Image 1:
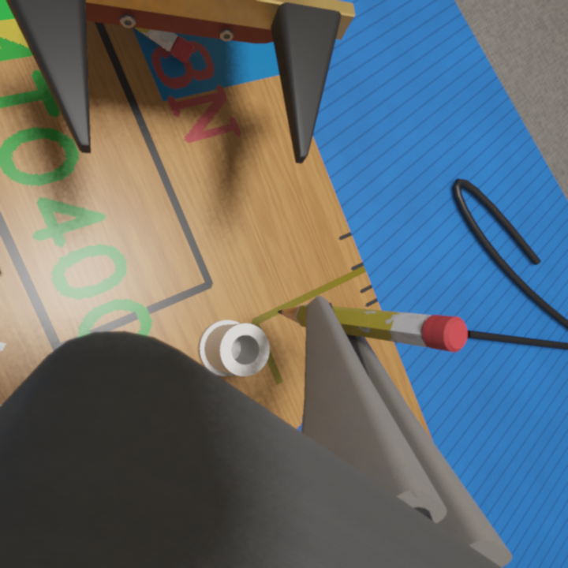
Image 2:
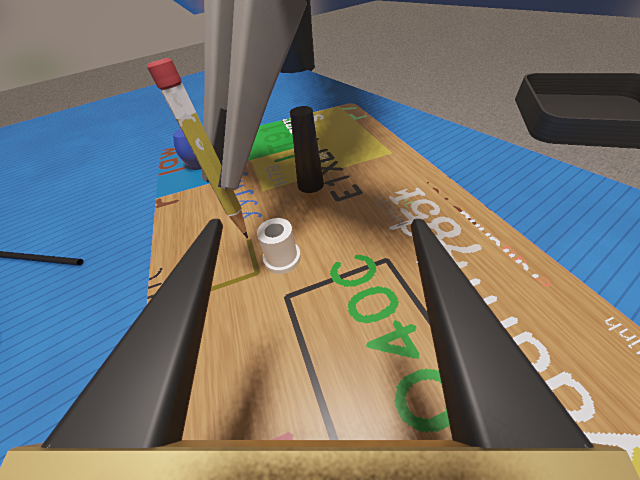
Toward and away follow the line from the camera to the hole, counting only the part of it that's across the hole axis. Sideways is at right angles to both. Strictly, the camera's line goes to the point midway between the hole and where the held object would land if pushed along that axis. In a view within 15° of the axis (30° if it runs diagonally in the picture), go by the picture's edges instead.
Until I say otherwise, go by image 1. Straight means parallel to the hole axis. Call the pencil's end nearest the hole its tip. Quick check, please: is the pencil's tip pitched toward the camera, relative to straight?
Yes

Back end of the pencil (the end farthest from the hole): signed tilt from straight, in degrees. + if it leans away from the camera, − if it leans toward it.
8°

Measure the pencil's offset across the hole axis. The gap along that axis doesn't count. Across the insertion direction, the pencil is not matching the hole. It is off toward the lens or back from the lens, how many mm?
Back from the lens, 10.8 mm.

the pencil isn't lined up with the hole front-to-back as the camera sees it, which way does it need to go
forward, toward the camera

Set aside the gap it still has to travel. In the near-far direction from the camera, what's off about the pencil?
It's too far from the camera.

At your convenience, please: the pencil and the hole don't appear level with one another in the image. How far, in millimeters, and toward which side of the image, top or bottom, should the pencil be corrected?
Toward the bottom, 16.0 mm

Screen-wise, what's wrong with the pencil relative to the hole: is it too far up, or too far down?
It's too far up on the screen.

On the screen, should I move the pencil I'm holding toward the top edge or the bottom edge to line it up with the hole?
bottom

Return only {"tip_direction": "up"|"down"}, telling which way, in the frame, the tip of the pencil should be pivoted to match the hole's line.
{"tip_direction": "down"}

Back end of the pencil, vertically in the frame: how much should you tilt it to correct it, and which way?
6°, up
